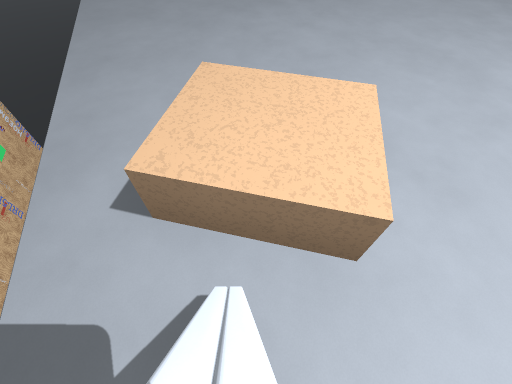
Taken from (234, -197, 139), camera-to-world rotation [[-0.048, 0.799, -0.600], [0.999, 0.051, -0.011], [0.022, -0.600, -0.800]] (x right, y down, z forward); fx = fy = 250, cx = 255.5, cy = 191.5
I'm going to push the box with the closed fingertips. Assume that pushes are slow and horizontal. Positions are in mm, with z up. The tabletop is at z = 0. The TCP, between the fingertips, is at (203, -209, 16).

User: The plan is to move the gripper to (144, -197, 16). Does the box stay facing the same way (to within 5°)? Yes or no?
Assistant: Yes

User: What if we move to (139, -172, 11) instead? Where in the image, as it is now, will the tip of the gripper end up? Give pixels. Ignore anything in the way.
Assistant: (299, 196)

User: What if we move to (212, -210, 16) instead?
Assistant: (223, 315)

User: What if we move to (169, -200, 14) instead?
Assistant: (252, 232)

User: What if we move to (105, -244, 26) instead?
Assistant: (192, 135)
